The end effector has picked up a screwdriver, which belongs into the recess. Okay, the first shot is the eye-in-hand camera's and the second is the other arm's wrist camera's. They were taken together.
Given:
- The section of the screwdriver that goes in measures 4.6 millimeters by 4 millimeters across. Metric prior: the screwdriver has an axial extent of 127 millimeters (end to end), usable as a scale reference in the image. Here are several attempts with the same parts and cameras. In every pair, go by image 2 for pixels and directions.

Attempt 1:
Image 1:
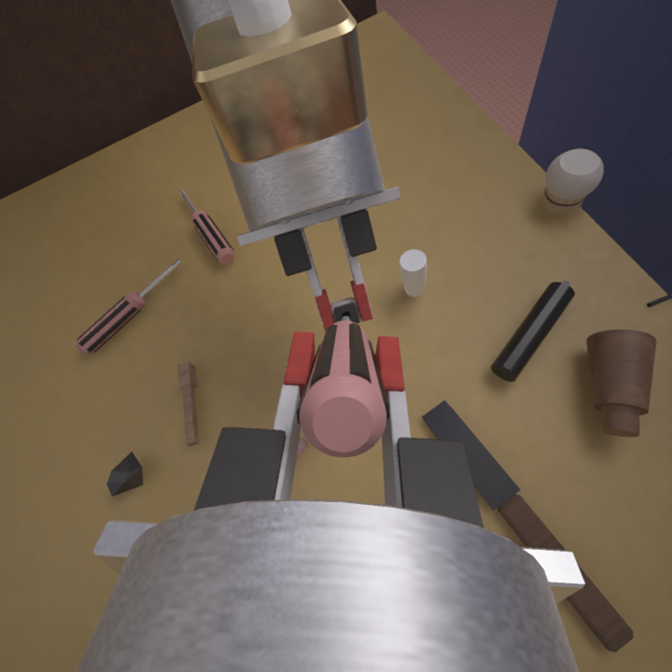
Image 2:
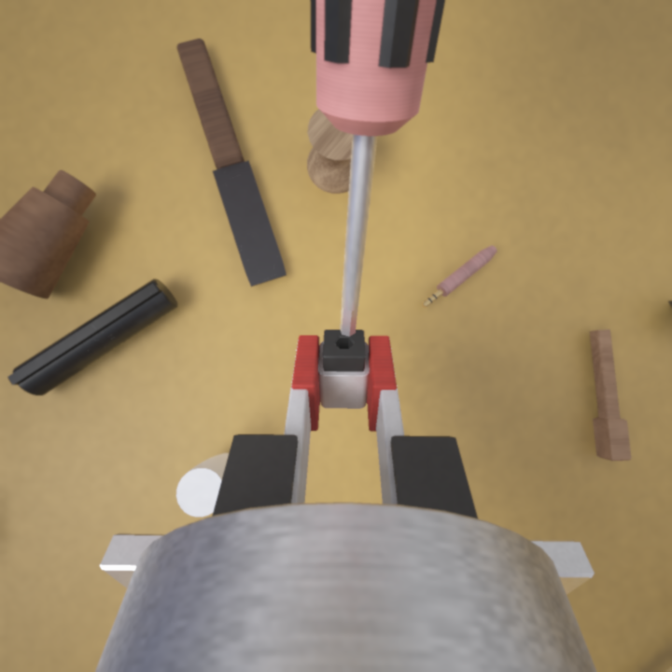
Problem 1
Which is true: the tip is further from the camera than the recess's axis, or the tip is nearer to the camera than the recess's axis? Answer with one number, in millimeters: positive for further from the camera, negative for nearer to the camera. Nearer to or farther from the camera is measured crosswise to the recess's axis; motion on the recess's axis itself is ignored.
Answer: 1.5
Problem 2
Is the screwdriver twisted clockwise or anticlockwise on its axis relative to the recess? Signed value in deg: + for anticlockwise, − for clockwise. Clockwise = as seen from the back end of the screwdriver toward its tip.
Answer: -18.9
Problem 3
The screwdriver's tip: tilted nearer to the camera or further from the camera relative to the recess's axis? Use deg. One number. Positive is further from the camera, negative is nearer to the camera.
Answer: 0.1
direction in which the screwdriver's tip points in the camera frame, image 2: [-0.04, 0.69, 0.72]
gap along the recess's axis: 3.0 mm

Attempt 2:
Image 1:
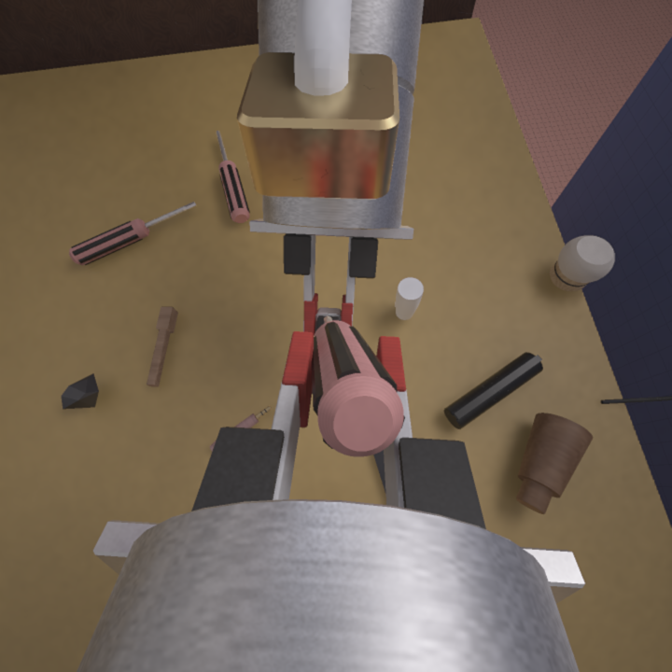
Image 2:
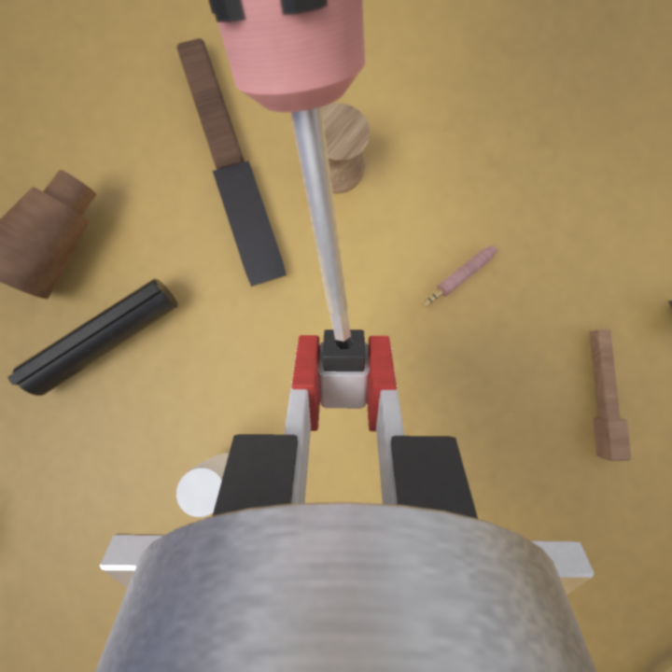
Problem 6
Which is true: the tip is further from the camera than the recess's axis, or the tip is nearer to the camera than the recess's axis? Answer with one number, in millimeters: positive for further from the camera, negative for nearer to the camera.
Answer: -7.3
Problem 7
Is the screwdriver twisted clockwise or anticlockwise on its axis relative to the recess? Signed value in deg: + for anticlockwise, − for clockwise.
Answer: -19.7
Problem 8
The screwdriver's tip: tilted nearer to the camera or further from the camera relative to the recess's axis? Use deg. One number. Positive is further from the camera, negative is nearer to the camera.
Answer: 4.0
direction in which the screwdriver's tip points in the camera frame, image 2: [0.12, 0.64, 0.76]
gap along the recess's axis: 10.4 mm

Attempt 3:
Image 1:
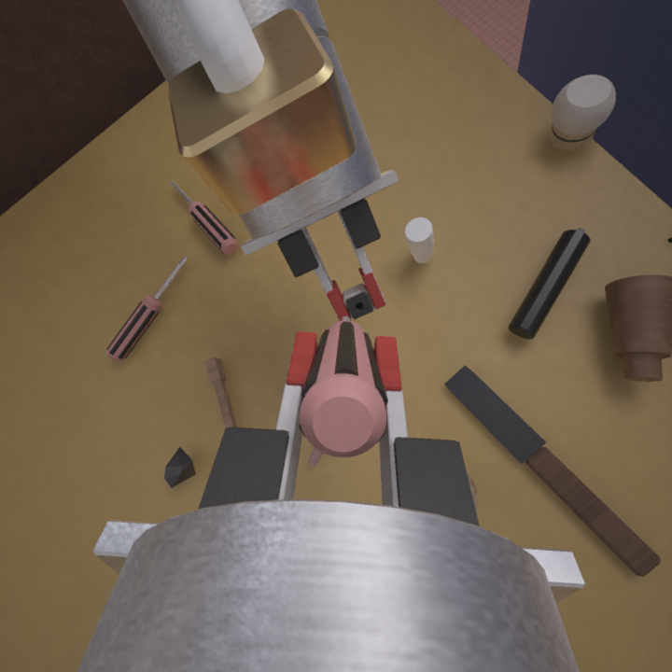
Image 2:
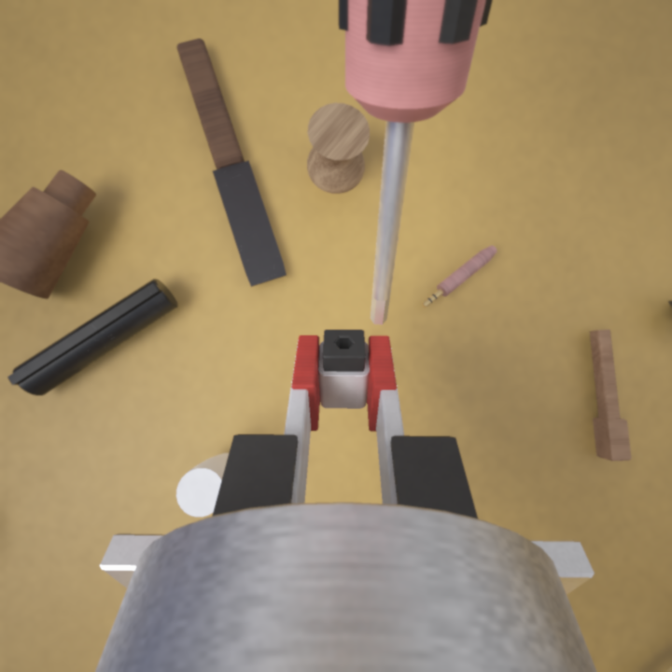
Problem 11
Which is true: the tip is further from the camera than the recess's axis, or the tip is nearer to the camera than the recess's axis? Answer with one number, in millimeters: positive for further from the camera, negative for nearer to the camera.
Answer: 2.1
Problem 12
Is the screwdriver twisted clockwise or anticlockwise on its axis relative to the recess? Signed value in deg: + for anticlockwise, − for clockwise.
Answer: -6.6
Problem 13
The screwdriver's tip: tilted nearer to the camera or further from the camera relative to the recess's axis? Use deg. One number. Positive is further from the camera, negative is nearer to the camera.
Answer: 7.4
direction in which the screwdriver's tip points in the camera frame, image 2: [0.03, 0.60, 0.80]
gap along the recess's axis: 7.9 mm

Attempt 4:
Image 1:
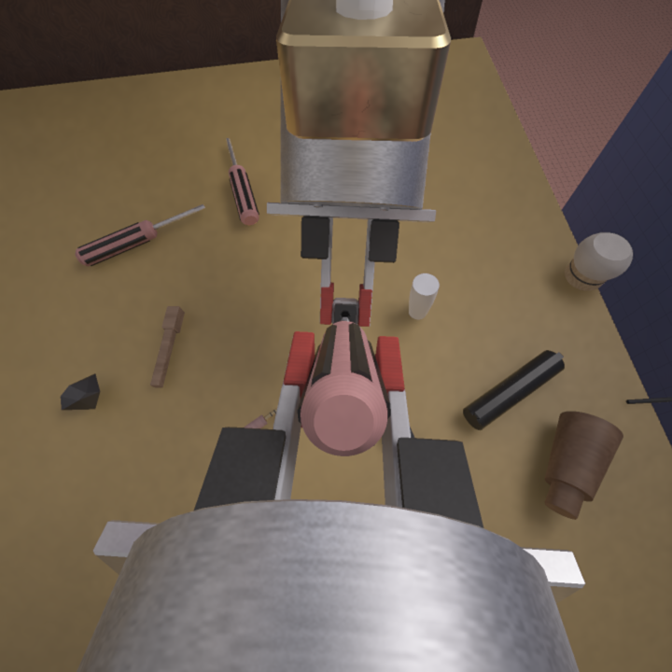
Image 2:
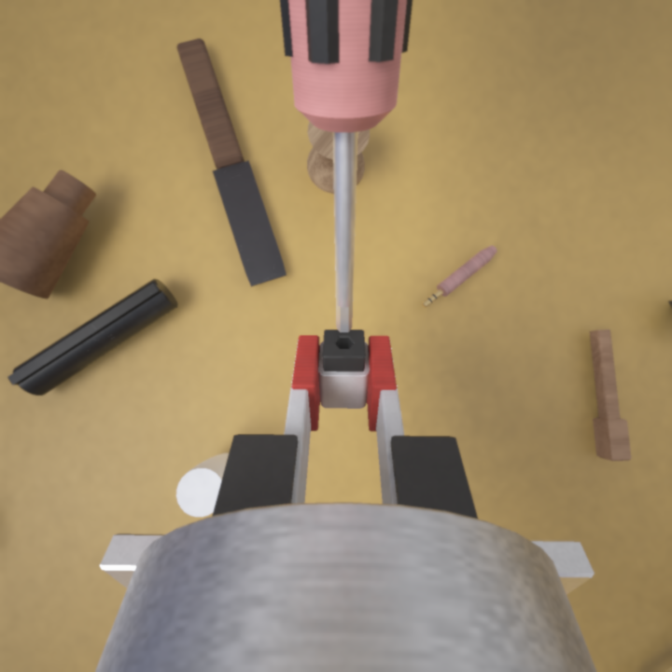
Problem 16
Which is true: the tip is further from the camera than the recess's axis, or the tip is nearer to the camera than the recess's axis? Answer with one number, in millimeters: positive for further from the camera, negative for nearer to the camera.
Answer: 2.6
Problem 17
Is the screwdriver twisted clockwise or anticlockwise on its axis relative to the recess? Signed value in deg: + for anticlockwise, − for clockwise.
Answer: 0.0
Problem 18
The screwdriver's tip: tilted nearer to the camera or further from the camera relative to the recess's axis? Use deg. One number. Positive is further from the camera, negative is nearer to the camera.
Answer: 0.4
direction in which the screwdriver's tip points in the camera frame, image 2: [0.01, 0.69, 0.72]
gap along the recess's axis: 3.2 mm
